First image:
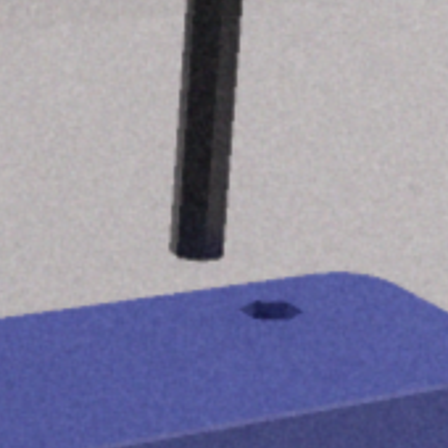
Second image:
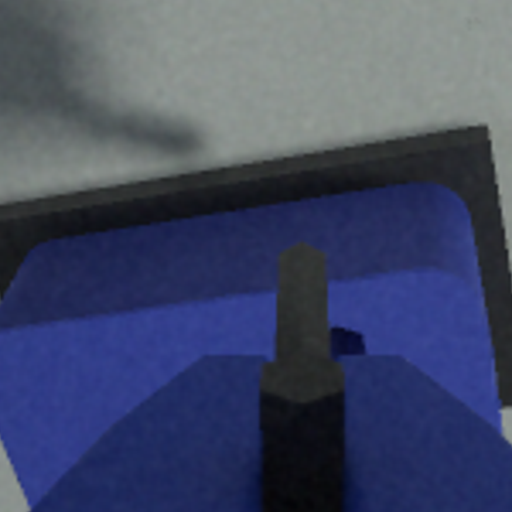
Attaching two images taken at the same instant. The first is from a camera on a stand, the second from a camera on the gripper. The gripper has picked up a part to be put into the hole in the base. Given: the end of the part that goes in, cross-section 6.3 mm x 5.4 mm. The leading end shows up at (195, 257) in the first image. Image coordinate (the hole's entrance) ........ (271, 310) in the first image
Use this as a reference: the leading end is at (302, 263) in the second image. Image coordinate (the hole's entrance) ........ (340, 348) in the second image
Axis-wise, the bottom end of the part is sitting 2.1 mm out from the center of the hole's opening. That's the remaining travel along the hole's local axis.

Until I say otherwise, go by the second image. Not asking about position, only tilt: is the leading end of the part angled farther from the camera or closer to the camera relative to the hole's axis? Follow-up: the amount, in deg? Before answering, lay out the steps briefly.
If it were straight, the part would be seen about 31° from end-on
It's seen about 26° from end-on
Its back end leans 31 - 26 = 5° closer to the camera, so its leading end points farther from the camera
Final answer: farther, 5°

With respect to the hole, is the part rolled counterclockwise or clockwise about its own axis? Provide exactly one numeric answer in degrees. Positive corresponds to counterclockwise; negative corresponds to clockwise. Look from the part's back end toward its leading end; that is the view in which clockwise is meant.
-12

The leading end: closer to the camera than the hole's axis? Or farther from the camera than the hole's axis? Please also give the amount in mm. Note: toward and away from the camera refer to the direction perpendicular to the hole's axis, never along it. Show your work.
The second image: leading end at (302, 263), hole at (340, 348)
The first image: leading end at (195, 257), hole at (271, 310)
Let g be the gap along the axis, d the offset away from the second image's camera, and s the offset to the right in the second image
s ≈ -5.7 mm
In the second image it looks -9.5 mm out along the axis: 0.58 g + 0.81 d + 0.03 s = -9.5
In the first image it looks 5.6 mm out along the axis: 0.95 g - 0.32 d + 0.08 s = 5.6
Solving: g = 2.0 mm, d = -13.0 mm
Final answer: closer, 13.0 mm

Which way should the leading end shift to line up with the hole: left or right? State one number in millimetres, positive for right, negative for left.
5.7
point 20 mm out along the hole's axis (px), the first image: (278, 126)
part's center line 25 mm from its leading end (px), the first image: (212, 29)
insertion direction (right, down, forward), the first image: [-0.05, 0.93, 0.37]
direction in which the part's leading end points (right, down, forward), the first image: [-0.09, 0.96, 0.27]
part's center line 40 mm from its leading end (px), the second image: (302, 471)
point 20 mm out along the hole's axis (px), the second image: (332, 455)
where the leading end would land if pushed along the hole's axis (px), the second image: (303, 254)
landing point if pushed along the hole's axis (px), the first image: (195, 274)
